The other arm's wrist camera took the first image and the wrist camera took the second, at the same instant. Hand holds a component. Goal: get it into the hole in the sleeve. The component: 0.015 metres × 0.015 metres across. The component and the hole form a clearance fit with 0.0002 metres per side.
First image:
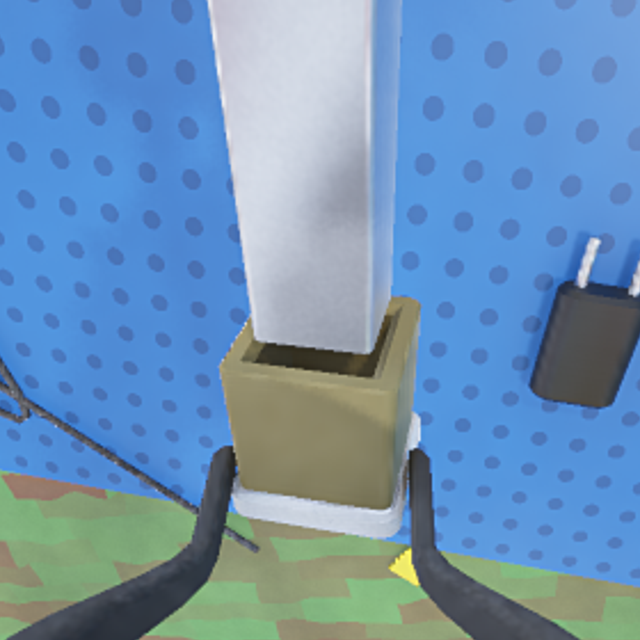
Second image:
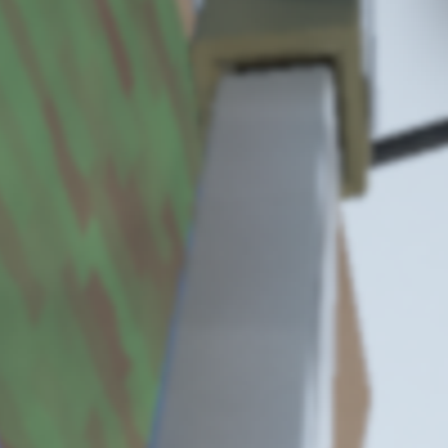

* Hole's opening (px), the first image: [326, 331]
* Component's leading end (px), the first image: [325, 315]
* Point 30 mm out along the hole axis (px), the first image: [316, 67]
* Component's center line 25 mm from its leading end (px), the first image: [315, 98]
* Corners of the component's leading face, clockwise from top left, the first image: [286, 281], [392, 292], [371, 354], [251, 340]
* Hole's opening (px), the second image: [281, 124]
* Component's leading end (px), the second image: [279, 131]
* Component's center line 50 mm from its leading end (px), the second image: [258, 331]
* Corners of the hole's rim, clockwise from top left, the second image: [216, 68], [334, 56], [342, 176], [232, 186]
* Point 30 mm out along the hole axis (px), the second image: [270, 229]
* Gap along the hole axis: 2.3 mm
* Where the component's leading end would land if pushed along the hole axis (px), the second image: [280, 124]
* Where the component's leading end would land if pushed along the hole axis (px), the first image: [326, 330]
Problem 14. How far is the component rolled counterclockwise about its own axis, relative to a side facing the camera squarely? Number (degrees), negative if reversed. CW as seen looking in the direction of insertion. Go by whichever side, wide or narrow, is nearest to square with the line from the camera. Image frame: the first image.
-15
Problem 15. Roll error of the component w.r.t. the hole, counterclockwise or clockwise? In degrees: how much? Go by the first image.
0°
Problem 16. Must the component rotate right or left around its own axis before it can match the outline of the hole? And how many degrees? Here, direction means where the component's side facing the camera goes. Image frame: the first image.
0°
